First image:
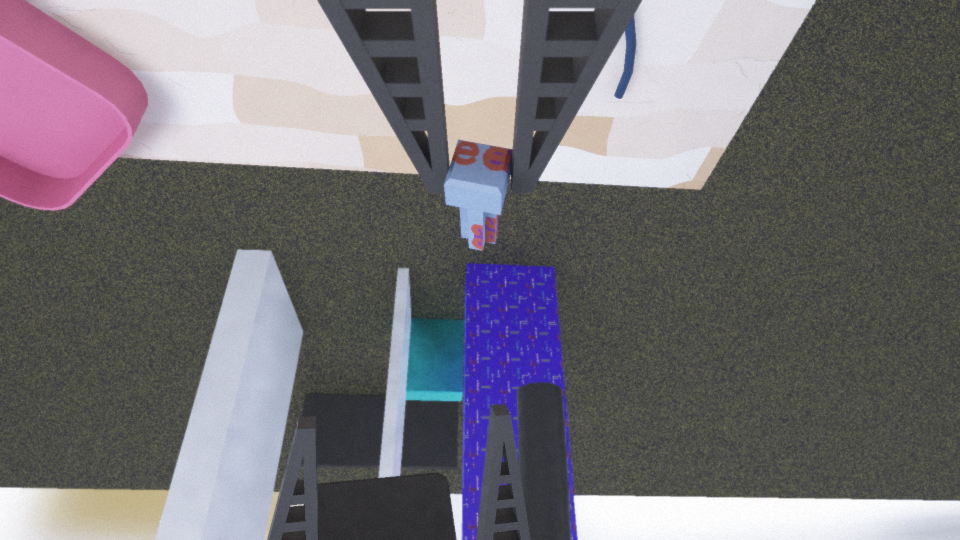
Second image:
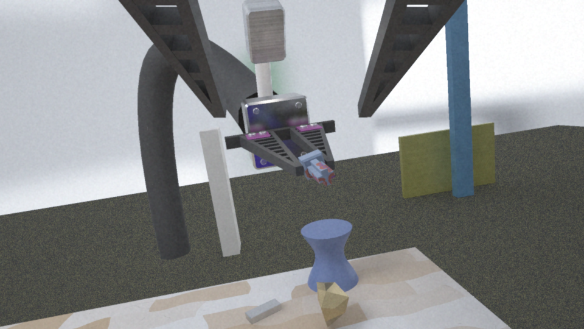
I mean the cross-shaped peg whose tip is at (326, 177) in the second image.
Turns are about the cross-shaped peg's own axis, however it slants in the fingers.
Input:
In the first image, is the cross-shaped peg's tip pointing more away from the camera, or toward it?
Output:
Away
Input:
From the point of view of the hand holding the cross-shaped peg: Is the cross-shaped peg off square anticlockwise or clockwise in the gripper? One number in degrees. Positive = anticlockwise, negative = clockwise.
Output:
-13.0
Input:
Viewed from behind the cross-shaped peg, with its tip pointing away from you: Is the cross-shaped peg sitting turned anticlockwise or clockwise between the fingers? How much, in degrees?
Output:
Clockwise, 13.0 degrees
